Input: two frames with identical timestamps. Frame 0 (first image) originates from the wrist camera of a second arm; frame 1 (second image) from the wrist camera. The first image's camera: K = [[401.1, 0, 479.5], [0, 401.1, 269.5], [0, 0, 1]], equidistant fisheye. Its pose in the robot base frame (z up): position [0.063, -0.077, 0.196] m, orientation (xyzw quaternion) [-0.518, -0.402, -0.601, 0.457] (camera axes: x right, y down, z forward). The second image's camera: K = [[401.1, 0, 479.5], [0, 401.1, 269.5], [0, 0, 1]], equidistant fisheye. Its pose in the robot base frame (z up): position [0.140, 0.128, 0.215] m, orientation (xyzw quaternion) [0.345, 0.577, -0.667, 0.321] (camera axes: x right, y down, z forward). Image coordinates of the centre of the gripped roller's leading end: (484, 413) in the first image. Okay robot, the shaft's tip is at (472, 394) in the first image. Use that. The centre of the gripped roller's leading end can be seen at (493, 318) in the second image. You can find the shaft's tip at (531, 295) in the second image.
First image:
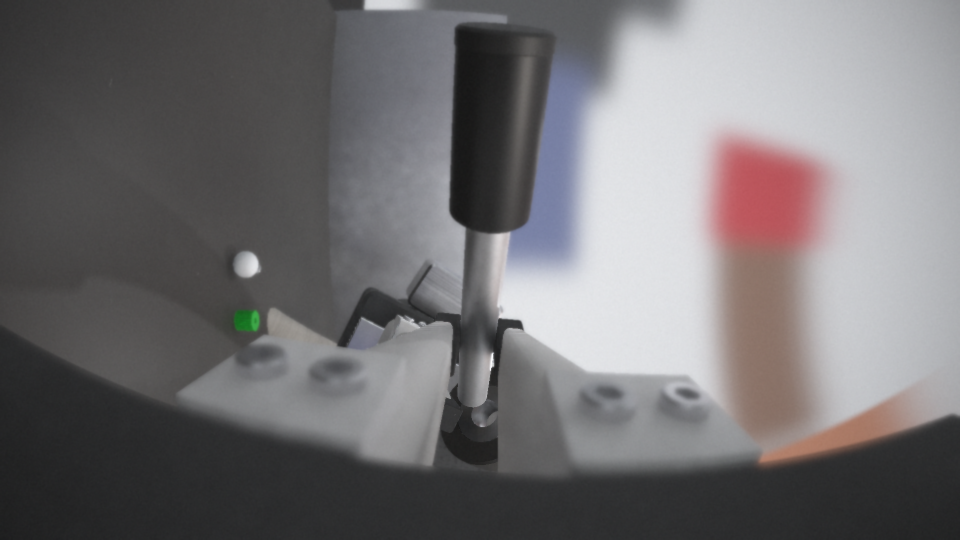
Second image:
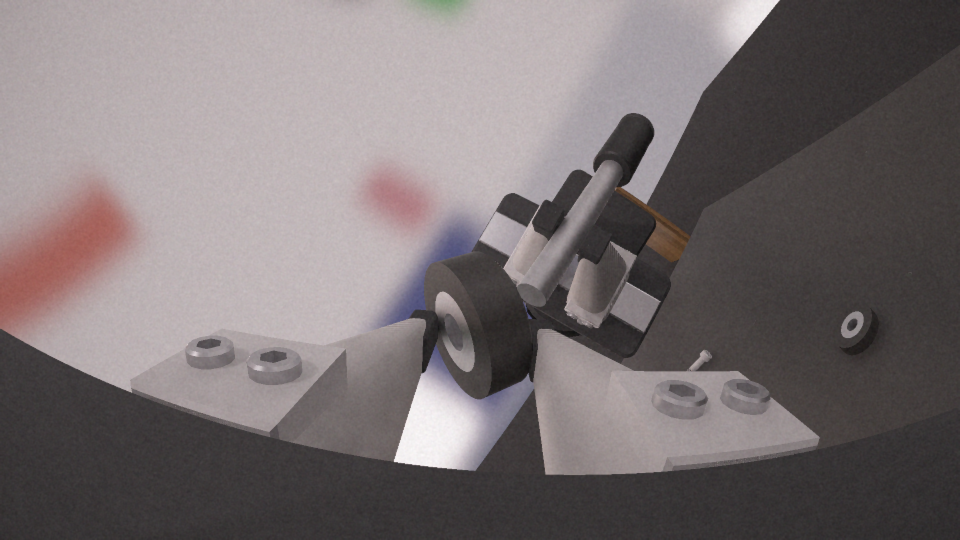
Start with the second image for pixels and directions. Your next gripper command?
Tilt the gripped roller's tail end 31 degrees right and 6 degrees to the far side, pivoting on its leading end. Shift the gripped roller 4.6 mm right. Then push it straight on.
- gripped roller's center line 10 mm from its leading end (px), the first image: (497, 422)
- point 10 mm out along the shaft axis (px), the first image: (470, 411)
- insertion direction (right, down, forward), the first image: [0.07, -0.77, -0.64]
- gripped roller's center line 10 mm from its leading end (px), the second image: (457, 330)
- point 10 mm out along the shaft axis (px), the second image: (512, 323)
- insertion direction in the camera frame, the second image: [0.54, -0.68, 0.49]
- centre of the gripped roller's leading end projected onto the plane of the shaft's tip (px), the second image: (516, 285)
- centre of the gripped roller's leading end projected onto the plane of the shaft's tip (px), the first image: (487, 393)
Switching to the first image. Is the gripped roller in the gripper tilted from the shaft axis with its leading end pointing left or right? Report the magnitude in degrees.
left, 29 degrees
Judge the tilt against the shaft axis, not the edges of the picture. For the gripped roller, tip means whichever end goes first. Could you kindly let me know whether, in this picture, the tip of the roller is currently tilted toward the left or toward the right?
The tip is tilted toward the left.
